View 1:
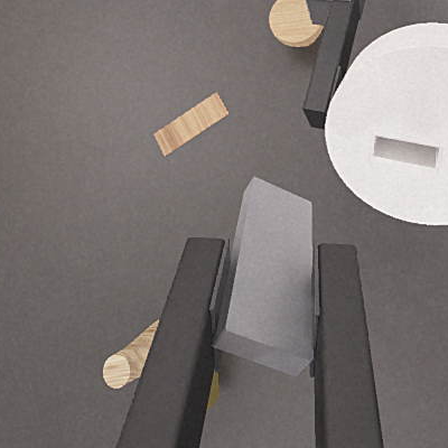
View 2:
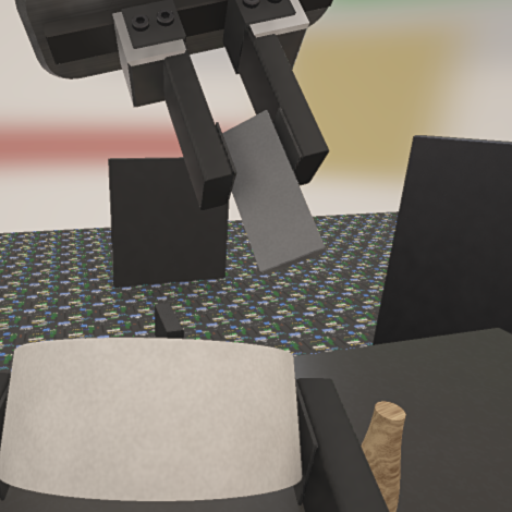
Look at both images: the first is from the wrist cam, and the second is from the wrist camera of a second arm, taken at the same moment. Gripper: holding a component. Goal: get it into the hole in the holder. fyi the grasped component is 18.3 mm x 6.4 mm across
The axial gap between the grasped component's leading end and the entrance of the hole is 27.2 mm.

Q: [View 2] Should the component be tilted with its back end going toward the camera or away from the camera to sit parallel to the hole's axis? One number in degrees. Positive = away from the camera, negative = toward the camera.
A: 3
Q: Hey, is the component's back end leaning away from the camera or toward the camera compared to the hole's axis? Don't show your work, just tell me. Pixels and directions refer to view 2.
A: toward
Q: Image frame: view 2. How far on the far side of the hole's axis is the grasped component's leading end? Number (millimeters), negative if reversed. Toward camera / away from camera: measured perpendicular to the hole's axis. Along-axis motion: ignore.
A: 10.1
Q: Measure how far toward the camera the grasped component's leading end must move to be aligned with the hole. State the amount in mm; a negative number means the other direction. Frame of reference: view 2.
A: 10.1
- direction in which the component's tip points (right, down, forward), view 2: [0.27, 0.91, -0.31]
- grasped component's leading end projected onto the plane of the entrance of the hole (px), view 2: [301, 362]
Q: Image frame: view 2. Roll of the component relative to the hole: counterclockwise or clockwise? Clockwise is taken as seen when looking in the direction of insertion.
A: clockwise
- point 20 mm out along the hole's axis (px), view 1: [398, 192]
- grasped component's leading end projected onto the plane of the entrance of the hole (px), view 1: [305, 147]
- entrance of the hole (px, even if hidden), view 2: [177, 358]
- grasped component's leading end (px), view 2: [293, 262]
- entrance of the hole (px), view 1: [404, 154]
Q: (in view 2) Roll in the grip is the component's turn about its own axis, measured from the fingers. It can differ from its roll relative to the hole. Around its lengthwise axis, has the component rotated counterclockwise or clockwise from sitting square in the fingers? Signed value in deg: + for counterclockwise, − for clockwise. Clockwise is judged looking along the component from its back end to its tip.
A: -26
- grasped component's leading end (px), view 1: [278, 196]
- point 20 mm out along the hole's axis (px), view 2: [178, 280]
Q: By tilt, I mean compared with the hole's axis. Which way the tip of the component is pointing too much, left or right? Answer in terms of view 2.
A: It points too much to the right.
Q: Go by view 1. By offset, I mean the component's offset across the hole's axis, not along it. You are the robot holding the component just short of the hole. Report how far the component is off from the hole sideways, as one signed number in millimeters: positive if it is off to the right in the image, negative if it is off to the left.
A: -30.4 mm
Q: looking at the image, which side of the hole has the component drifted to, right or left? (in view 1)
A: left
